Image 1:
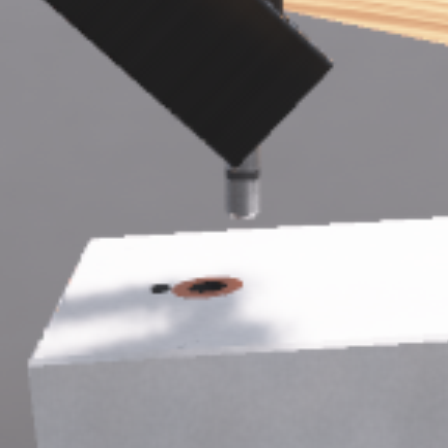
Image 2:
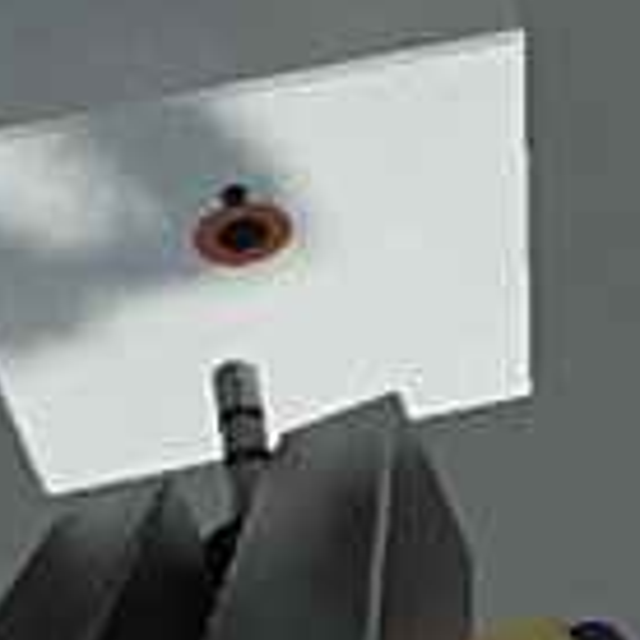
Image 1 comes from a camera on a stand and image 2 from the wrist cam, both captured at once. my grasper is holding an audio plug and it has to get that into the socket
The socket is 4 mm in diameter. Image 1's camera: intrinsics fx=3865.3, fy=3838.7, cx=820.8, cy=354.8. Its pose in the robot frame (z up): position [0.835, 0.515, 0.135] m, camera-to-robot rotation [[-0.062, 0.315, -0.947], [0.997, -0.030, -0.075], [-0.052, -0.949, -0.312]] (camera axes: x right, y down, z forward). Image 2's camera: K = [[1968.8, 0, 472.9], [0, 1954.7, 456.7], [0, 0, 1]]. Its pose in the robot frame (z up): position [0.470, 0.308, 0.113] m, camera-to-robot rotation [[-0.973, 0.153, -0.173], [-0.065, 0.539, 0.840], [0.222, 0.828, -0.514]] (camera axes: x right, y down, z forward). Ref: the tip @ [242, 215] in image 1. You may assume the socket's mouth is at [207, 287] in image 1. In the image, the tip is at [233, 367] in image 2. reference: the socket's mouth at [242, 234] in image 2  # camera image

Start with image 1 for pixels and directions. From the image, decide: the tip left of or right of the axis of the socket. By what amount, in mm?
4.3 mm right

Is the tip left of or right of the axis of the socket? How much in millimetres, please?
4.3 mm right

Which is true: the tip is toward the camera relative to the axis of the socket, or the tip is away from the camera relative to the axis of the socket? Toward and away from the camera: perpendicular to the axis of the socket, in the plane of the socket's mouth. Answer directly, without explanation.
toward
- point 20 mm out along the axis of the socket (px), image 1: [187, 100]
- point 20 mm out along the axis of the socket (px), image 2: [289, 456]
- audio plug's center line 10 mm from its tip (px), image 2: [252, 486]
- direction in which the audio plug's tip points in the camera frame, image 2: [-0.19, -0.88, 0.43]
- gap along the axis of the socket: 8.3 mm
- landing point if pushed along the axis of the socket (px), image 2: [215, 279]
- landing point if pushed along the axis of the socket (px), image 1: [250, 292]

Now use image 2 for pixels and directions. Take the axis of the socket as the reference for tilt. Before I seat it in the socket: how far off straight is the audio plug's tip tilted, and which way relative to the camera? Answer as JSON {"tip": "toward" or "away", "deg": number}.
{"tip": "toward", "deg": 6}
